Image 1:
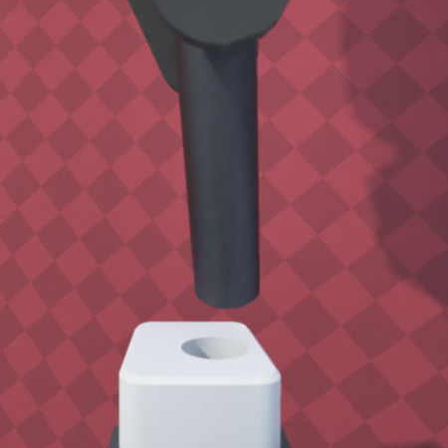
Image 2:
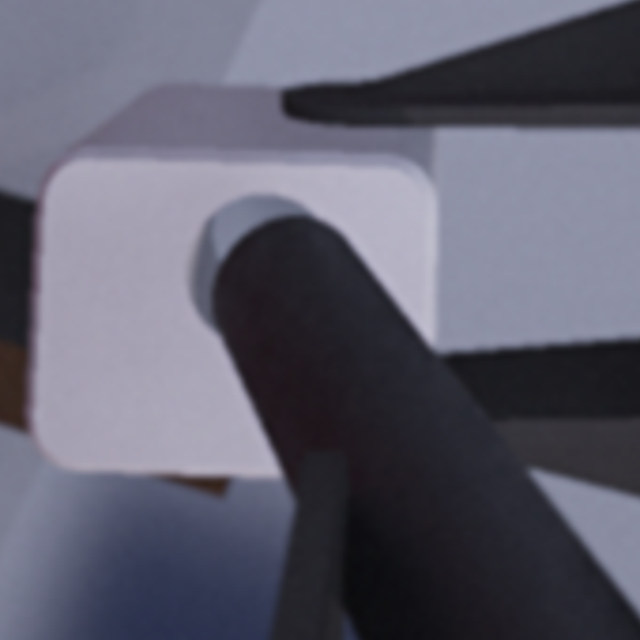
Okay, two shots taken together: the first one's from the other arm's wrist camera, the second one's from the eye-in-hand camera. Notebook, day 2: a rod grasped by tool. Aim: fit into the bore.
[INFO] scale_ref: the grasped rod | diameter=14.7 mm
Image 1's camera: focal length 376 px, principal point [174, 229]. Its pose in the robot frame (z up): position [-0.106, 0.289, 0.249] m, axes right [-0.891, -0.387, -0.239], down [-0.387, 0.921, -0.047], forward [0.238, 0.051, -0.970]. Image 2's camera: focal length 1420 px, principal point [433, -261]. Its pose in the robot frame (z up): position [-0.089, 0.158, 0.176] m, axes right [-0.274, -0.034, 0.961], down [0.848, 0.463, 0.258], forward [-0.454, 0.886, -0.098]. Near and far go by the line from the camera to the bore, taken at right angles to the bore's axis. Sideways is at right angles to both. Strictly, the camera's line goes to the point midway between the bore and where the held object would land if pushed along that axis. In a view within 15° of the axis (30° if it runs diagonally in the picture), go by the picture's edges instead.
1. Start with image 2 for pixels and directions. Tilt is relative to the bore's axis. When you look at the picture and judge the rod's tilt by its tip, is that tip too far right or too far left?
The tip is too far left.
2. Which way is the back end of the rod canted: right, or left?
It's canted right.
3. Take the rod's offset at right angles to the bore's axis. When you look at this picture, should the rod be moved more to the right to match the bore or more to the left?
left
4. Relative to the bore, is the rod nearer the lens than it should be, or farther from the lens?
Nearer
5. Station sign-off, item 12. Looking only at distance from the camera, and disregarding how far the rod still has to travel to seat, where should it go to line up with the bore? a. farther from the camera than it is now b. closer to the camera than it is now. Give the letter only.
a
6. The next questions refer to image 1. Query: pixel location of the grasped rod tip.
[227, 293]
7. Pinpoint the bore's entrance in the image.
[214, 347]
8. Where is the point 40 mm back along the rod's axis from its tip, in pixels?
[218, 112]
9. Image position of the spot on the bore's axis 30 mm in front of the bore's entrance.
[214, 222]
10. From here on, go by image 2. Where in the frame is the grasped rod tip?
[284, 287]
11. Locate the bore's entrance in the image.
[262, 272]
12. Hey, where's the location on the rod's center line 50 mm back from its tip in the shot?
[472, 596]
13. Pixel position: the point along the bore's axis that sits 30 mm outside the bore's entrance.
[216, 375]
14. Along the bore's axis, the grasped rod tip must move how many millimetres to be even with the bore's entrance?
13.6 mm
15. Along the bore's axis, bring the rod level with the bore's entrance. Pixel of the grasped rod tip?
[299, 248]
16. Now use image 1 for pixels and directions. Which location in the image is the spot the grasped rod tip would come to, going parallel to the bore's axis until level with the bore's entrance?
[227, 352]
